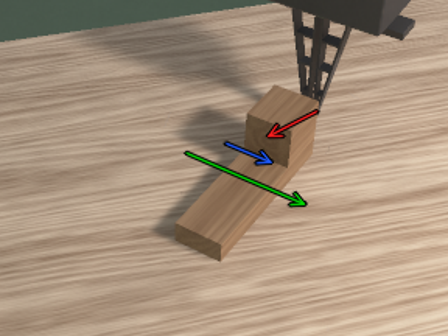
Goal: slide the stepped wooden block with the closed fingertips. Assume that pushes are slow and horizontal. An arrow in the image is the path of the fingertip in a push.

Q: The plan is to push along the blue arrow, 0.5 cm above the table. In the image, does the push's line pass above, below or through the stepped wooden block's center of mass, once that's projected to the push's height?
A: Above it

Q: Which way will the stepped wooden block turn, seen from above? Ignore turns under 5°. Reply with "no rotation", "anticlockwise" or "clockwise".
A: clockwise
